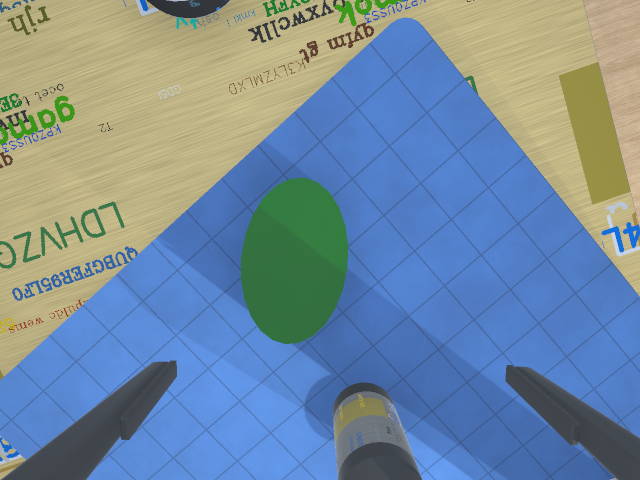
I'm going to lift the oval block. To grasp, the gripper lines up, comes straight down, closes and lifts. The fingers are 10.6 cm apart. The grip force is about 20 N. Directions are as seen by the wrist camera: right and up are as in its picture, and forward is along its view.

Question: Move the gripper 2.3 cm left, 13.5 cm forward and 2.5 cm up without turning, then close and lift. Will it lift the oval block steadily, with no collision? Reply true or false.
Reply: false
